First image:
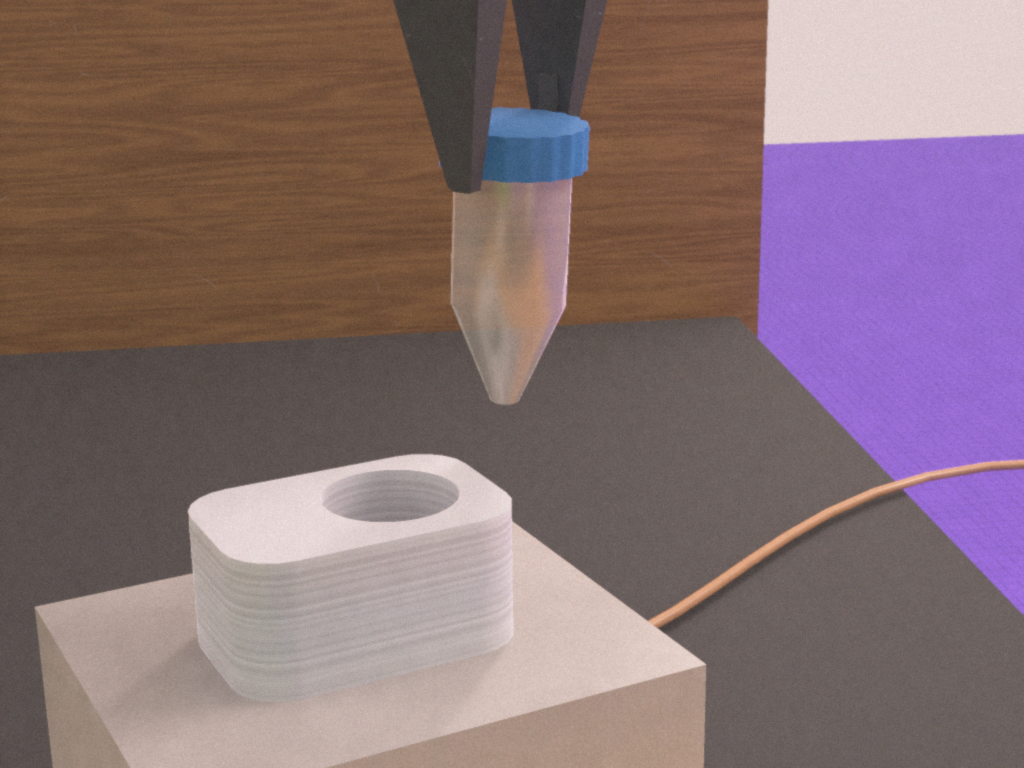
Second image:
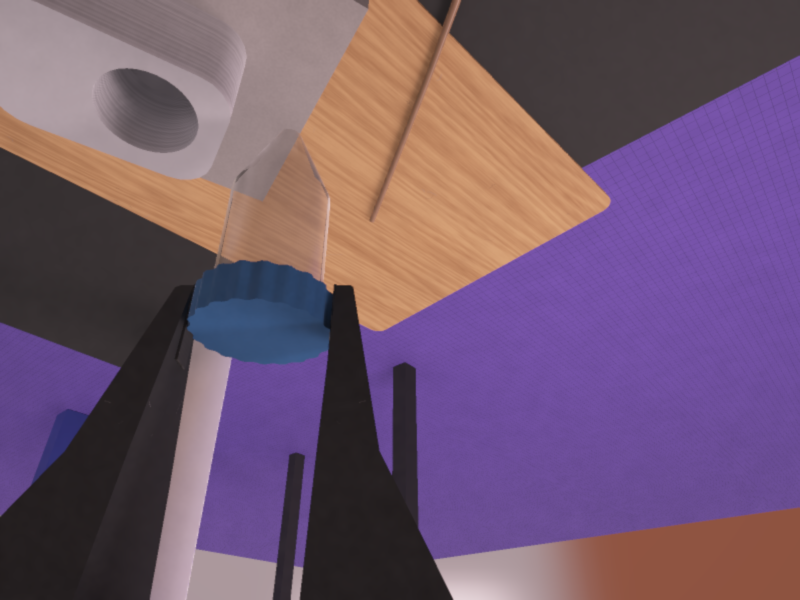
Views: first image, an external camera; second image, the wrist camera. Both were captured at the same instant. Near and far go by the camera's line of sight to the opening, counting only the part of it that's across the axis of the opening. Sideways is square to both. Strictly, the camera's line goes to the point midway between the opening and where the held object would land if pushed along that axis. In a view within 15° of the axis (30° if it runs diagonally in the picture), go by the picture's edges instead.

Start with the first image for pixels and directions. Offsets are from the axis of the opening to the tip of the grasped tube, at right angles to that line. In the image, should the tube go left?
Yes
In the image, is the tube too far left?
No
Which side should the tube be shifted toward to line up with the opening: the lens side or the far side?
the lens side
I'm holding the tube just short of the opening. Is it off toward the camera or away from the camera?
It's off away from the camera.
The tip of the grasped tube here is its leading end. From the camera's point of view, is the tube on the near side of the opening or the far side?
The far side.
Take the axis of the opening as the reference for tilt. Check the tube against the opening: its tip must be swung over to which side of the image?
Right
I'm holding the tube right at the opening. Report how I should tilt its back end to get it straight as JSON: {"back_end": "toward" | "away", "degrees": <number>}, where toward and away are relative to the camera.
{"back_end": "away", "degrees": 2}
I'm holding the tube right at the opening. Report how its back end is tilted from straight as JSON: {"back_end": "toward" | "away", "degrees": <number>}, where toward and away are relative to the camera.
{"back_end": "toward", "degrees": 2}
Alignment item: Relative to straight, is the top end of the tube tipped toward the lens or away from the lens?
The top end is tipped 2° toward the lens.
